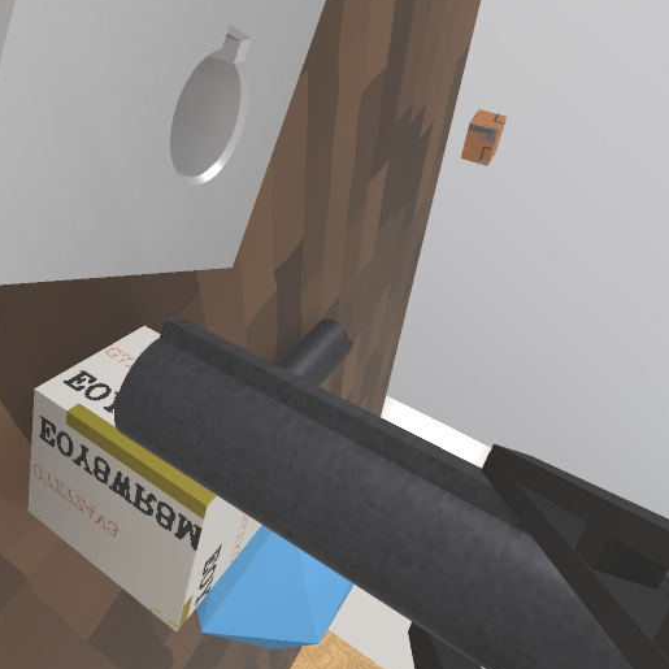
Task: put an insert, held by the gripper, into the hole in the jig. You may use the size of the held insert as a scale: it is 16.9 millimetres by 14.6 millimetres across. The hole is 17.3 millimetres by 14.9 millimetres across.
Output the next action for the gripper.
Shift the insert 33.5 mm toward the top of the picture and 9.9 mm toward the viewer. Then push it straight in.
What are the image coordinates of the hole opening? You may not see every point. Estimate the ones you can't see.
[212, 119]
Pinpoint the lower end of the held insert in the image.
[151, 384]
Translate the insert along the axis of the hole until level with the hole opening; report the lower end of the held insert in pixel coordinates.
[135, 375]
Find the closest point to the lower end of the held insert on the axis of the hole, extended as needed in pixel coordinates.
[231, 125]
